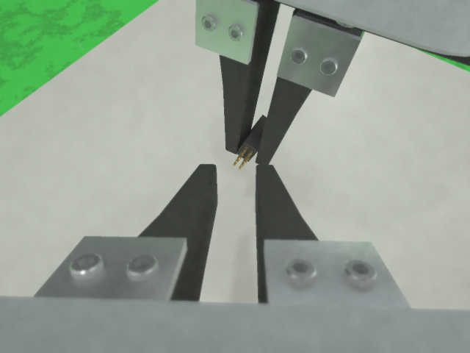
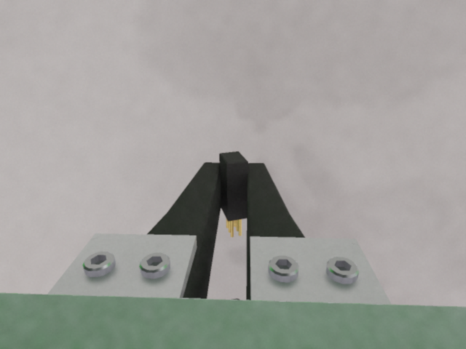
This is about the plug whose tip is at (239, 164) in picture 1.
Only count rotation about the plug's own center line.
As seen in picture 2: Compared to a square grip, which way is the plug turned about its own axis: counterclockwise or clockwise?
Counterclockwise

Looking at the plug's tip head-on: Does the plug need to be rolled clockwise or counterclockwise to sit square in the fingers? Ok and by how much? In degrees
Counterclockwise, 19 degrees

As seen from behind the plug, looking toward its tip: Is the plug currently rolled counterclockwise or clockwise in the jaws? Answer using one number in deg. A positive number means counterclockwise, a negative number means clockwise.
19
